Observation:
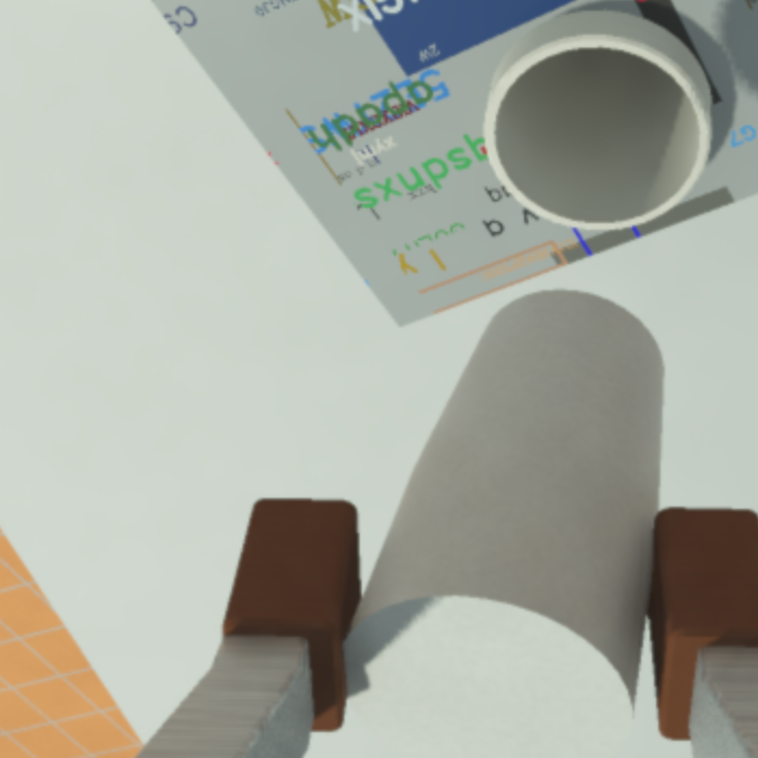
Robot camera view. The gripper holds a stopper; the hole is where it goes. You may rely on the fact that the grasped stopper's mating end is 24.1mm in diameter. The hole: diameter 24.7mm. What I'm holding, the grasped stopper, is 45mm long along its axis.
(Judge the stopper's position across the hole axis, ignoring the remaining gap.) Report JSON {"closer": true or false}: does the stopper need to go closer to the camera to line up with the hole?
{"closer": true}
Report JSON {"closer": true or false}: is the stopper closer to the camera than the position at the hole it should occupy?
{"closer": false}
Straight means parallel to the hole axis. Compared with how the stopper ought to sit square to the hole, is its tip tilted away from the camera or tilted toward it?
Away from the camera
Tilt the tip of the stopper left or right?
Left
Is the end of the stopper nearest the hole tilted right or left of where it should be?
right
